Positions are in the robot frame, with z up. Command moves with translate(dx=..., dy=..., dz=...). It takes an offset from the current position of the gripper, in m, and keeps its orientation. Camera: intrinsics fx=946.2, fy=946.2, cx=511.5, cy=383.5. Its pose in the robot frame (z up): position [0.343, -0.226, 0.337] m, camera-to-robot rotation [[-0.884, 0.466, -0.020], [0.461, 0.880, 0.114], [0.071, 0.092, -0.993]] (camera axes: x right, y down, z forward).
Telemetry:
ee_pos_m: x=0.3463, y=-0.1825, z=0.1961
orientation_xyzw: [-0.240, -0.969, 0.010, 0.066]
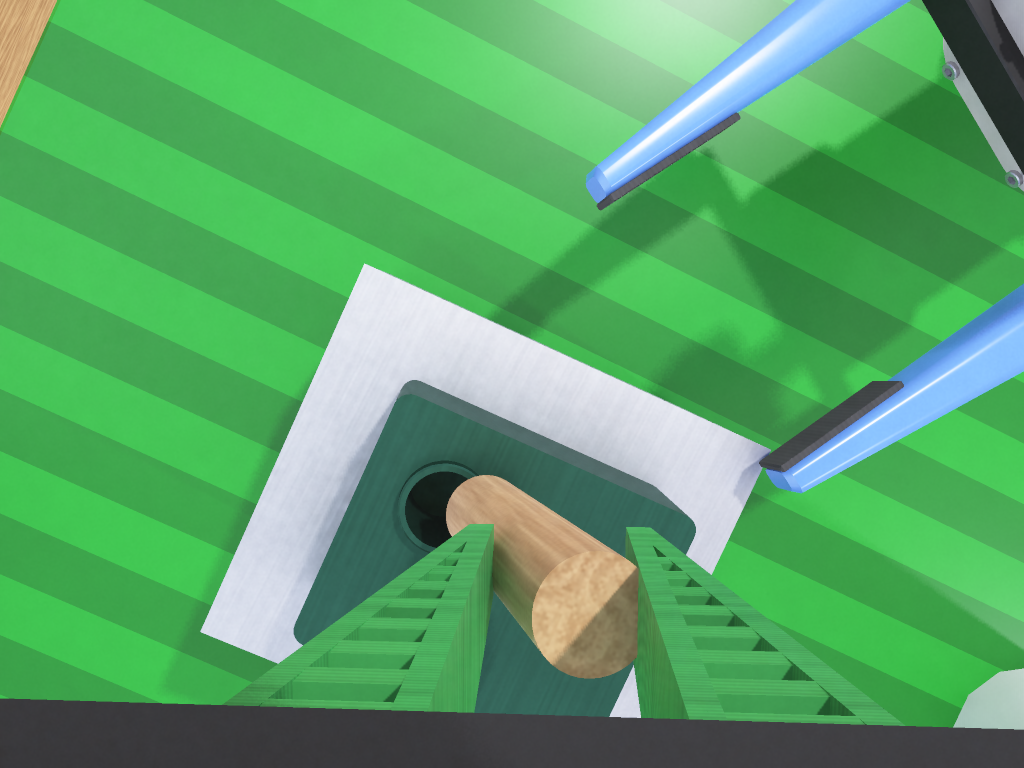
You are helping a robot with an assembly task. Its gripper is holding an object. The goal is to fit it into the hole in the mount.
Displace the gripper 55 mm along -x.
translate(dx=-0.0550, dy=0.0000, dz=0.0000)
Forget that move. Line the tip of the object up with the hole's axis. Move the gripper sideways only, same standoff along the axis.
translate(dx=0.0075, dy=-0.0036, dz=0.0000)
